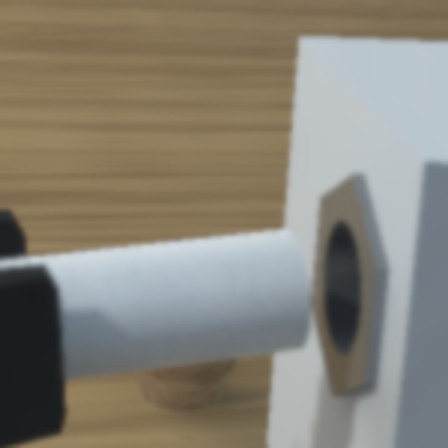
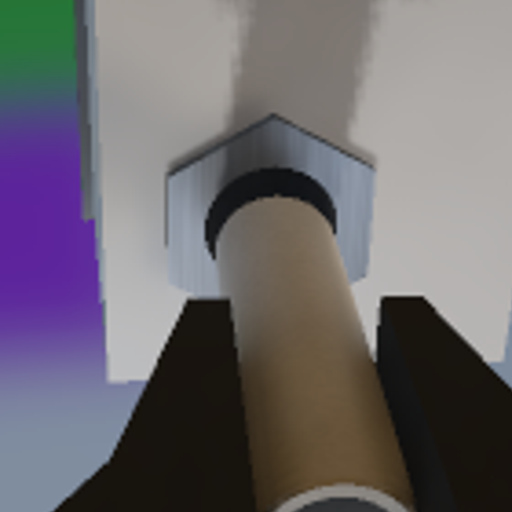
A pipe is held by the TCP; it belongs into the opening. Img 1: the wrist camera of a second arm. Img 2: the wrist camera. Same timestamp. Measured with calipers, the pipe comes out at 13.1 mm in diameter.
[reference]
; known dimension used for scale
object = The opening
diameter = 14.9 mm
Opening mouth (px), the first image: (341, 288)
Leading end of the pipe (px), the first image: (291, 289)
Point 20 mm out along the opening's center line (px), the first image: (159, 290)
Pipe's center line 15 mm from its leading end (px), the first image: (155, 306)
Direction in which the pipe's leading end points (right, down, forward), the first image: [0.90, -0.13, 0.41]
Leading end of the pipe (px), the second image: (276, 253)
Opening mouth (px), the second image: (271, 228)
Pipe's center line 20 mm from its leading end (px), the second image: (294, 341)
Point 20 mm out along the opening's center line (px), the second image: (302, 323)
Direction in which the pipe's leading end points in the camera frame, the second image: [0.02, -0.49, 0.87]
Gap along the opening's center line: 6 mm
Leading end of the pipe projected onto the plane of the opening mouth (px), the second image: (267, 228)
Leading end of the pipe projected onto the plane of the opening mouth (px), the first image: (342, 289)

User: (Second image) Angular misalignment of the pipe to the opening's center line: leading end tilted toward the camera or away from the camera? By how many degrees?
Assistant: 5.8 deg away

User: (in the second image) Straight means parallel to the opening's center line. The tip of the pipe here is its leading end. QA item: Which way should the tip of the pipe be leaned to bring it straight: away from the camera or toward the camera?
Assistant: The tip should be leaned 5.8° toward the camera.

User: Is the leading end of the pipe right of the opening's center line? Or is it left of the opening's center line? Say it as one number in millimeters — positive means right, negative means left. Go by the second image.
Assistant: 0

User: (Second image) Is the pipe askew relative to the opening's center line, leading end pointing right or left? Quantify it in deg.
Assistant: 2.5 deg right

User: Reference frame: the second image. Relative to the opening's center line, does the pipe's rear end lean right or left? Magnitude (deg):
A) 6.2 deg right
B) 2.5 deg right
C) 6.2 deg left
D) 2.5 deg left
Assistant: D
